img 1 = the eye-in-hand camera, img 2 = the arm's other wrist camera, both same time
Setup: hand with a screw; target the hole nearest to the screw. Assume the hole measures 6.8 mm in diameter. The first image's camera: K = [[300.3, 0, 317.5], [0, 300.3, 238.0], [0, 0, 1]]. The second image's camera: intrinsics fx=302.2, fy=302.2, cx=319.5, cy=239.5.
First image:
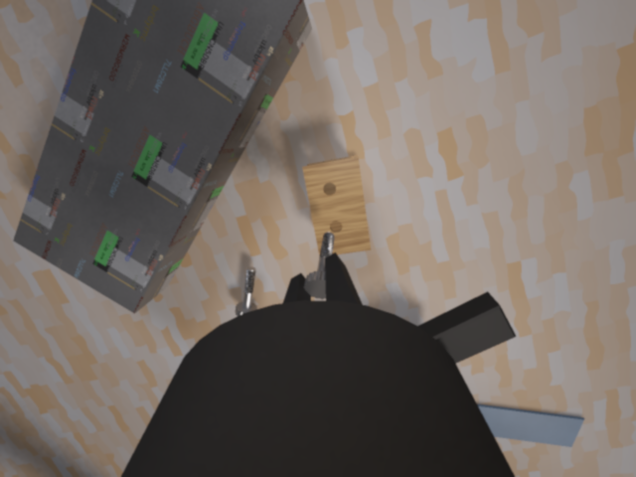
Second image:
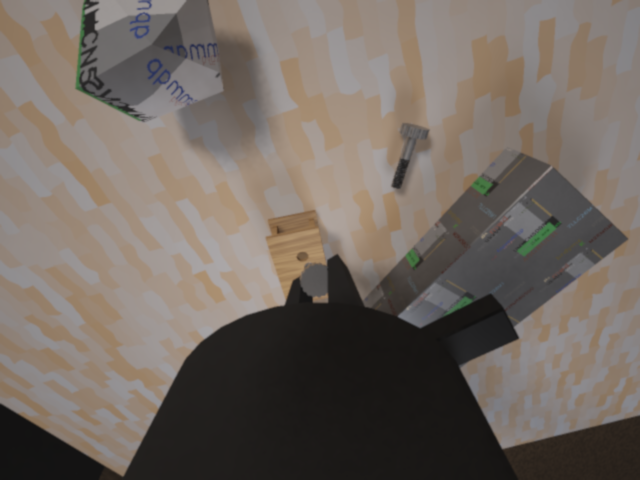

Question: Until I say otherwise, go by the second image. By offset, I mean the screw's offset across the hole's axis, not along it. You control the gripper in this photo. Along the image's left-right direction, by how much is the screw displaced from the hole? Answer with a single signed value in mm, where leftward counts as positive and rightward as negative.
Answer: -3.2 mm
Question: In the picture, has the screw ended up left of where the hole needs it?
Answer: No
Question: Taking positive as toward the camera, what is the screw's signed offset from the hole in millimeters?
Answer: +1.3 mm
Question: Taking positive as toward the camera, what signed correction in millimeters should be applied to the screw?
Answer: -1.3 mm
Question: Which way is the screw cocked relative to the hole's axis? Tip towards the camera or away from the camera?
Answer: away
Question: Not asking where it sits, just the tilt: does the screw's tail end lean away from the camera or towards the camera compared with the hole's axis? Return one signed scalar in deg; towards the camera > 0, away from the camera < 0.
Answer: +27
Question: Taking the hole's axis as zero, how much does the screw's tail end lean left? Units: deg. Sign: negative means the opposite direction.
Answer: -4
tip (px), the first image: (328, 235)
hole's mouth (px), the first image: (336, 226)
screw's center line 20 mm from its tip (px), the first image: (324, 266)
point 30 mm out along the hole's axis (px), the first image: (333, 244)
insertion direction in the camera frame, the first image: [0.09, -0.30, 0.95]
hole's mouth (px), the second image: (302, 256)
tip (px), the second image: (309, 267)
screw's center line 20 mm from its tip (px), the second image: (313, 274)
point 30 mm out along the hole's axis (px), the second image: (305, 292)
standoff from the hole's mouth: 12.7 mm
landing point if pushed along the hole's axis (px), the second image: (308, 254)
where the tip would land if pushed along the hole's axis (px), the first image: (330, 229)
